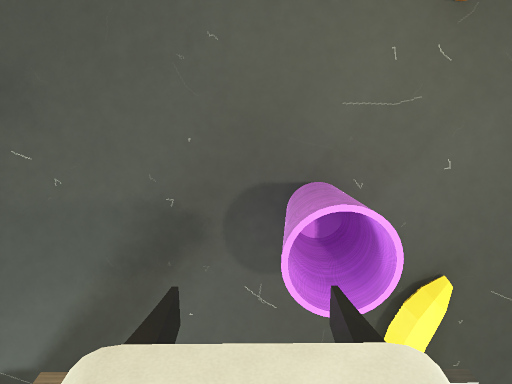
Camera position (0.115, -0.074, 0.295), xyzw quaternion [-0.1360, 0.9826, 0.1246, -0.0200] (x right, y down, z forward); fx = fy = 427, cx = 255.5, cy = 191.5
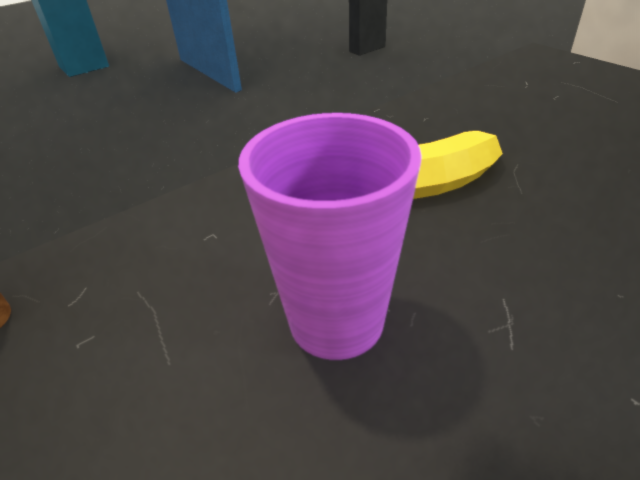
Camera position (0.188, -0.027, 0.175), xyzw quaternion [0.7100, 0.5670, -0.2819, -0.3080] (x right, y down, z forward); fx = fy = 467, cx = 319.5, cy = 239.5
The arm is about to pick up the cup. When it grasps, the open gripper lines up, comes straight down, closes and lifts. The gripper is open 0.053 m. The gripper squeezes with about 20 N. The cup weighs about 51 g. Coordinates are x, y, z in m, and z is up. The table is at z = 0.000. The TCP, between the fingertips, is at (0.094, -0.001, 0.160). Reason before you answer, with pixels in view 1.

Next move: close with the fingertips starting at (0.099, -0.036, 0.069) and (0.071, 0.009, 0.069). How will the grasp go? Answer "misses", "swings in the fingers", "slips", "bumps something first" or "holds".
Open fingertips: (264, 161) and (288, 249)
Their height above the table: 0.069 m
Way in: a finger hits the cup at (282, 271).
Answer: bumps something first
